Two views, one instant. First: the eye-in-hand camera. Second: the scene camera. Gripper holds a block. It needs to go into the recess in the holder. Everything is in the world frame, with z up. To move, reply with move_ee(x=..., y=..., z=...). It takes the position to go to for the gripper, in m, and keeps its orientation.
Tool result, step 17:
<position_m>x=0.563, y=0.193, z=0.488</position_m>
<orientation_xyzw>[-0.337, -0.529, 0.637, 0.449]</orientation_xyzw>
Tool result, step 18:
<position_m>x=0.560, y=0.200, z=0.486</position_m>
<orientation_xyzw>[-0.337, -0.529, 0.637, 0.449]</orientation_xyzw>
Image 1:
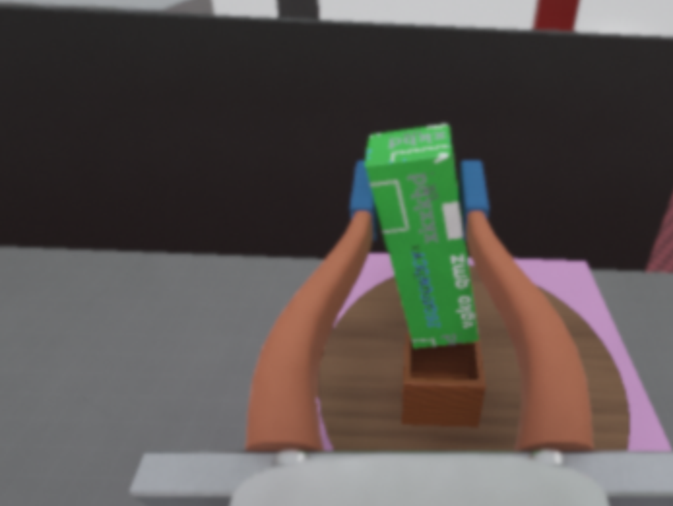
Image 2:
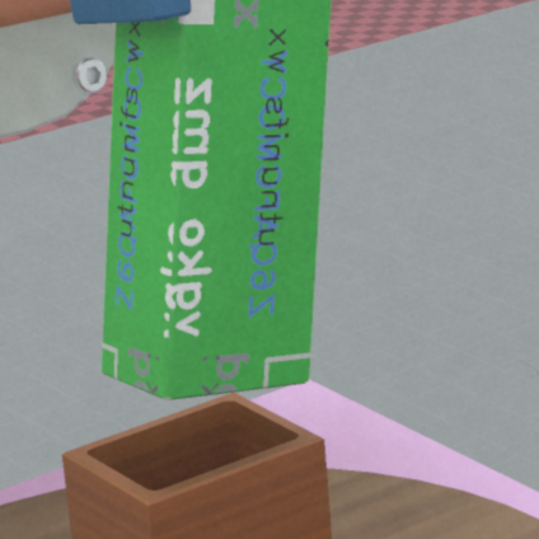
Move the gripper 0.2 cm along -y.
move_ee(x=0.560, y=0.198, z=0.486)
